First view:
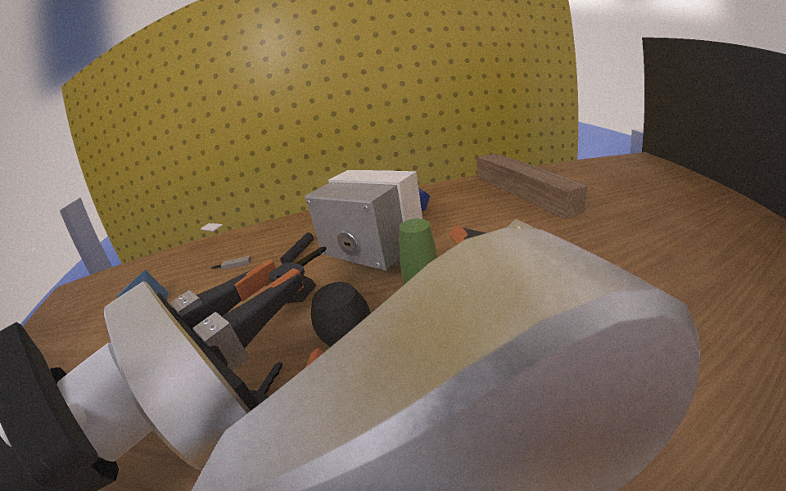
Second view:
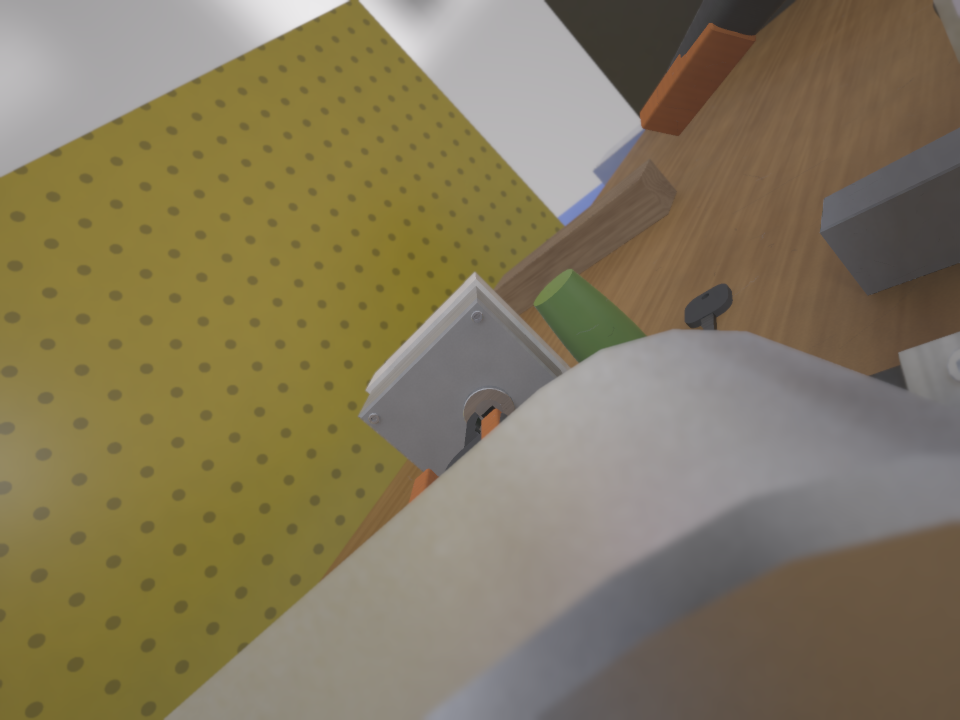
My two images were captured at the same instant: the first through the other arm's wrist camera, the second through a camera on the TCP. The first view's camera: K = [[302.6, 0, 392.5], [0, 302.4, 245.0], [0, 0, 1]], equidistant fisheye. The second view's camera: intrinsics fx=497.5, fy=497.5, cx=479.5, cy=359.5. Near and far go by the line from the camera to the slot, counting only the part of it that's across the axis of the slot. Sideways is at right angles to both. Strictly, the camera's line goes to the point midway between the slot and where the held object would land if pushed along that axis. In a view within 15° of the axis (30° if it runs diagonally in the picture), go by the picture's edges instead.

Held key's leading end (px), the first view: (325, 248)
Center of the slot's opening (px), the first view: (347, 244)
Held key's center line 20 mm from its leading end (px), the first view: (306, 260)
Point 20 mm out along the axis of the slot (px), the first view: (331, 256)
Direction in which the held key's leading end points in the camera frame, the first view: [0.54, -0.44, 0.72]
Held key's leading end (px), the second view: (475, 415)
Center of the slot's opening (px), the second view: (489, 412)
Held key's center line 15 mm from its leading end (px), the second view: (474, 430)
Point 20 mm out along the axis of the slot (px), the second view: (491, 432)
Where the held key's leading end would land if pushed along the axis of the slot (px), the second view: (474, 392)
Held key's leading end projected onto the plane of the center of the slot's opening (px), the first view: (346, 232)
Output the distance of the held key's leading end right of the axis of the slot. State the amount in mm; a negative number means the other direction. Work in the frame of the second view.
-5.7
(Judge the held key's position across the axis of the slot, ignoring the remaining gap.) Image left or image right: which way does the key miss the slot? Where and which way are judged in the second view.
Image left
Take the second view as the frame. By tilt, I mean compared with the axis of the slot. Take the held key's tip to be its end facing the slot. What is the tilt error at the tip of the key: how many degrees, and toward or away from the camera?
3° away from the camera
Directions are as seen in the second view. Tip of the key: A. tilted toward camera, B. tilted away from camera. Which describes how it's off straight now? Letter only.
B
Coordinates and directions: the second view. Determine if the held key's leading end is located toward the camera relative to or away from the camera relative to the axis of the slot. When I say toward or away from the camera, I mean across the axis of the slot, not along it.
Toward
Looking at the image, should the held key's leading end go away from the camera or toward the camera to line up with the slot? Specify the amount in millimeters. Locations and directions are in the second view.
Away, 9.9 mm
